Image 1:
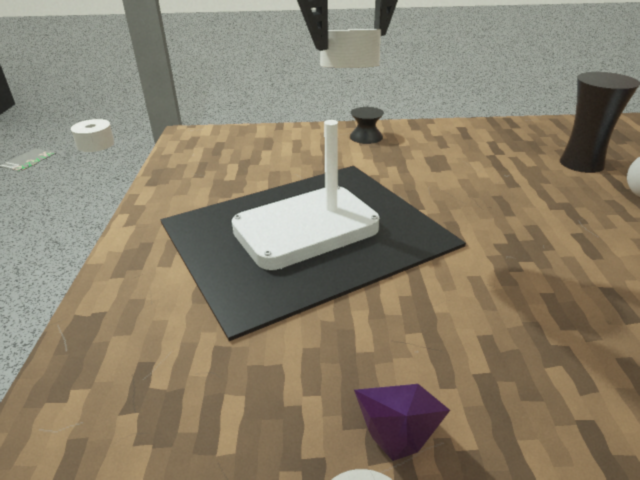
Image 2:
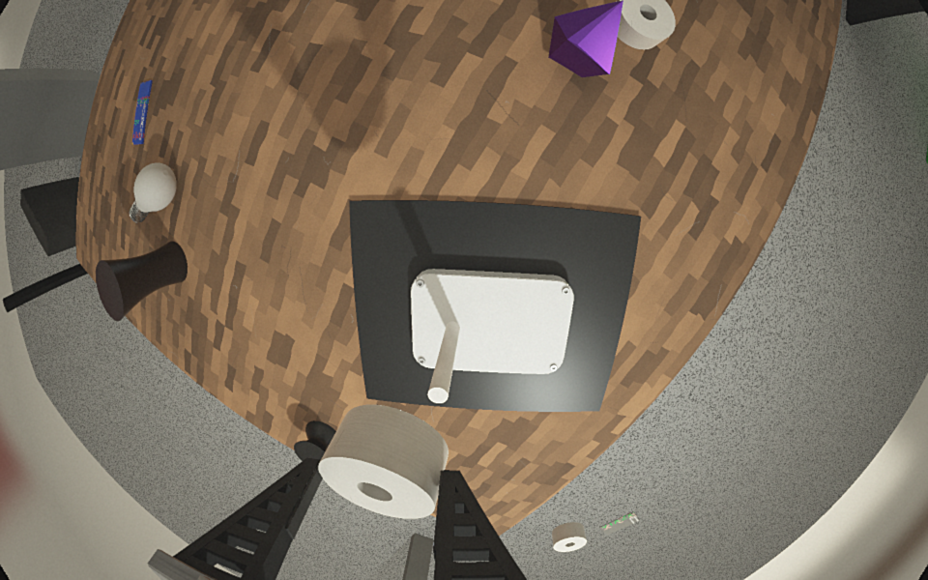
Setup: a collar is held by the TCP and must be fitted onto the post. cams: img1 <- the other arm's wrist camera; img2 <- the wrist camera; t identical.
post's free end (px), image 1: (331, 122)
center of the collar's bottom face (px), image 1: (350, 65)
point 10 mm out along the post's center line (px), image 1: (330, 106)
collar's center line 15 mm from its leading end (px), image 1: (350, 37)
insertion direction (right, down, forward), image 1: [0.02, 0.82, 0.57]
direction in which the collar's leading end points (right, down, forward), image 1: [0.01, 0.91, 0.40]
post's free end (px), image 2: (437, 395)
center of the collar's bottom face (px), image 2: (394, 440)
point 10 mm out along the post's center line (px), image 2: (434, 411)
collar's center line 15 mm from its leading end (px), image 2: (379, 480)
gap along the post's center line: 34.8 mm
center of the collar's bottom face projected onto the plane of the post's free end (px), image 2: (415, 378)
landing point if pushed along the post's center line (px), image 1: (349, 123)
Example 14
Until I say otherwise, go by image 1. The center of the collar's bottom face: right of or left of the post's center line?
right
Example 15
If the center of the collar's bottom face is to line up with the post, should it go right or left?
left
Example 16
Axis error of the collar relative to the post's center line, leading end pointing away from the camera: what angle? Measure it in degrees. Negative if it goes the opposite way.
-11
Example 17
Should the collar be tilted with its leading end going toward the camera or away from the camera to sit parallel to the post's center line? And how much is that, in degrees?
away, 11 degrees
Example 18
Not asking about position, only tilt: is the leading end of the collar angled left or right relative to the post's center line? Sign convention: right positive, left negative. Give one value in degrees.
0
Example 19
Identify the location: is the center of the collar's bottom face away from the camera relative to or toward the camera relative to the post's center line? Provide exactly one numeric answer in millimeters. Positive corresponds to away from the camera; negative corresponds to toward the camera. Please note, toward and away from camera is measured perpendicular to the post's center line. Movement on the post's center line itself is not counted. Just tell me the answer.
-1.6
